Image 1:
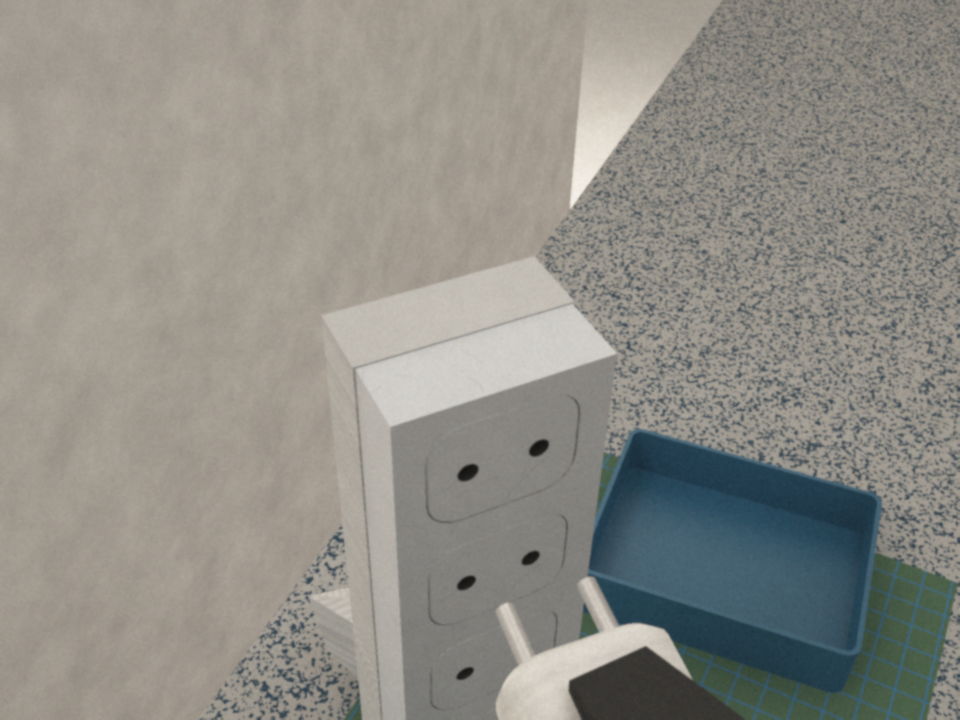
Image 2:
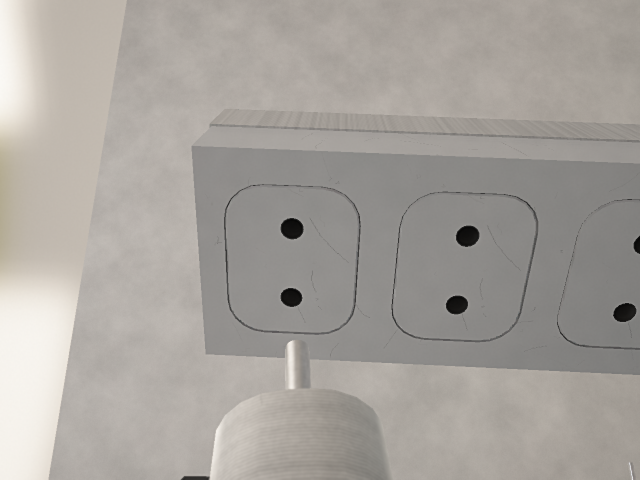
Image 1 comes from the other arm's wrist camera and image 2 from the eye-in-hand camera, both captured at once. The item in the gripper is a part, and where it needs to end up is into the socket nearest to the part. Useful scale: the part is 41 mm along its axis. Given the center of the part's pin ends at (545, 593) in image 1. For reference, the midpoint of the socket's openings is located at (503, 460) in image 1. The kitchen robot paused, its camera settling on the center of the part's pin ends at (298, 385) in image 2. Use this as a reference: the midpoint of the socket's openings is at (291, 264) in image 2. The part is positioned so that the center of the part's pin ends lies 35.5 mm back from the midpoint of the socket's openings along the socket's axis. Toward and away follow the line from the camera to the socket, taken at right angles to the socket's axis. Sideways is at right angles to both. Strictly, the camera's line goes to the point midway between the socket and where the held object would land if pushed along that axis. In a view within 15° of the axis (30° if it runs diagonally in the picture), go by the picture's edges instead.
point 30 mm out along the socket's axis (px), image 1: (566, 550)
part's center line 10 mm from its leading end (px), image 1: (563, 633)
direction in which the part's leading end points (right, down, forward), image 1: [-0.35, -0.69, 0.63]
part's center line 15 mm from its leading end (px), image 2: (300, 449)
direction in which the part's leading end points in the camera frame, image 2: [-0.06, -0.49, 0.87]
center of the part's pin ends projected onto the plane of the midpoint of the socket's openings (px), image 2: (308, 293)
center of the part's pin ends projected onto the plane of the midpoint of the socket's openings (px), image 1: (473, 483)
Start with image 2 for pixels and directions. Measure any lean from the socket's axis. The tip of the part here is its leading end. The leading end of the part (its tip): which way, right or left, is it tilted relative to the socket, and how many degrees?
Left, 6°
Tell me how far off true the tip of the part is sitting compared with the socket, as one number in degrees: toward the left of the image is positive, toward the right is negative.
6°
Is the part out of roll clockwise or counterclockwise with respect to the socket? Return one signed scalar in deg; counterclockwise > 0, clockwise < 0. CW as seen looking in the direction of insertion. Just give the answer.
+2
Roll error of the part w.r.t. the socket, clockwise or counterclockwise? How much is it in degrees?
2° counterclockwise
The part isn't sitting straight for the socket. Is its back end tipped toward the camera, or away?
Away
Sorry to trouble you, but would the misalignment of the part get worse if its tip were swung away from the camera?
No
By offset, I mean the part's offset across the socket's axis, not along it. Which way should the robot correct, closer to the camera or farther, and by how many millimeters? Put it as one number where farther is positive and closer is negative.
-7.5 mm
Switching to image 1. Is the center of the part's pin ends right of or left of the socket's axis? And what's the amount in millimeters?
9.1 mm left
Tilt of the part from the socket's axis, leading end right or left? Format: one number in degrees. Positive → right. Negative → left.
+7
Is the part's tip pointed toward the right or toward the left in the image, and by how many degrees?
Toward the right, 7°
